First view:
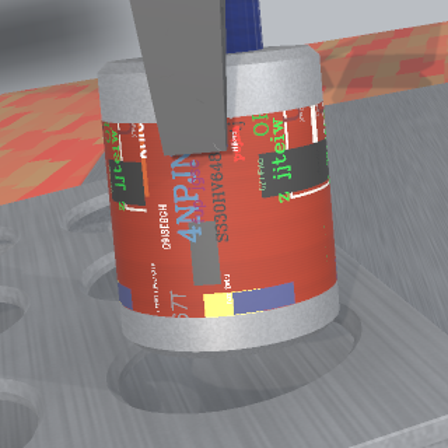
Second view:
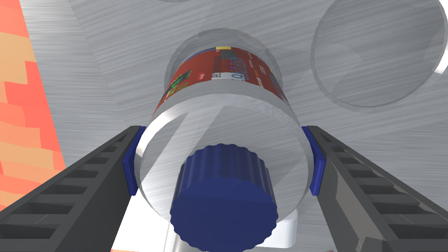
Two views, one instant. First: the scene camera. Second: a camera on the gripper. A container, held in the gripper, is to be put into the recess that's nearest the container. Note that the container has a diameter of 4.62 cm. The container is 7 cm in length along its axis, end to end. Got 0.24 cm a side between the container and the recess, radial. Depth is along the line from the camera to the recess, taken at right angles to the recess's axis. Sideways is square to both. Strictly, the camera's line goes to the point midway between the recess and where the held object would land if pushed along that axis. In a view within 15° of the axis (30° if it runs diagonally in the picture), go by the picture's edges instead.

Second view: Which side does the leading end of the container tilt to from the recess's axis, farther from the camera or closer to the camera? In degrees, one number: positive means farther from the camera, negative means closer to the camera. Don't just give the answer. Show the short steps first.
Leading end at (224, 95)
50 mm back along its center line: (224, 163)
If it were straight, that would be at (203, 146)
The difference has a component of 8.3 px farther from the camera
At about 3.17 px/mm, that's 8.3 / 3.17 = 2.6 mm
Its tail end leans asin(2.6 / 50) = 3° that way, so its leading end points closer to the camera
So: -3
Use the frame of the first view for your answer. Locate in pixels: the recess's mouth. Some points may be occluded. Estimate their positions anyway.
(234, 347)
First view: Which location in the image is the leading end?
(232, 325)
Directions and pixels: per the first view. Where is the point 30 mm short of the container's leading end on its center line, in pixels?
(219, 186)
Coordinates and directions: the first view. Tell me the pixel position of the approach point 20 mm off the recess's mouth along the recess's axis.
(215, 259)
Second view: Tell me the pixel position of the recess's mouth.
(222, 91)
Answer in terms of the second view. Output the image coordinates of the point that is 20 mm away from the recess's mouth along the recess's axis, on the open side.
(216, 105)
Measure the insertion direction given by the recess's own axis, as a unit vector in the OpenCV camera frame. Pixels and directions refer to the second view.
[0.11, -0.38, 0.92]
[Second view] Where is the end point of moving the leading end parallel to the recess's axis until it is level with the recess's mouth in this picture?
(225, 92)
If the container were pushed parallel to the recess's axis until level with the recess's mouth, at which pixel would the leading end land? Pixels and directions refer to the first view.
(236, 344)
